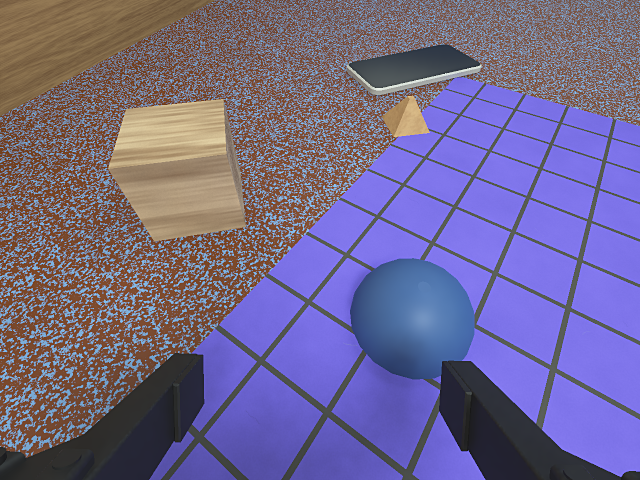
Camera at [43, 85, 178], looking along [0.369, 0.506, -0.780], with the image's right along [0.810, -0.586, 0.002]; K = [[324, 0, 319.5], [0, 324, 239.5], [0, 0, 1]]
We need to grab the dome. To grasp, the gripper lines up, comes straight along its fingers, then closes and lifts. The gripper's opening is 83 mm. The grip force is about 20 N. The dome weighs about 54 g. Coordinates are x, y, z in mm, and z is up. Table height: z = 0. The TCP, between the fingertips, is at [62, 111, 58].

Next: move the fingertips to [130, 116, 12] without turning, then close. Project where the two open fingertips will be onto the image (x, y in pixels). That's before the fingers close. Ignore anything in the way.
[340, 319] and [492, 323]

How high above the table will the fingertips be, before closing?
12 mm

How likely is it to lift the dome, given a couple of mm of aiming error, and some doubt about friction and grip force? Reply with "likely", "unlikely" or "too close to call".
too close to call

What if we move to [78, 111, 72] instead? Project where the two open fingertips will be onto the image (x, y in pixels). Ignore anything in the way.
[236, 338] and [483, 344]

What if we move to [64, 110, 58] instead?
[209, 380] and [445, 387]

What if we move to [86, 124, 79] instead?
[235, 289] and [472, 294]

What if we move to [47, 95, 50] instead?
[186, 457] and [438, 465]
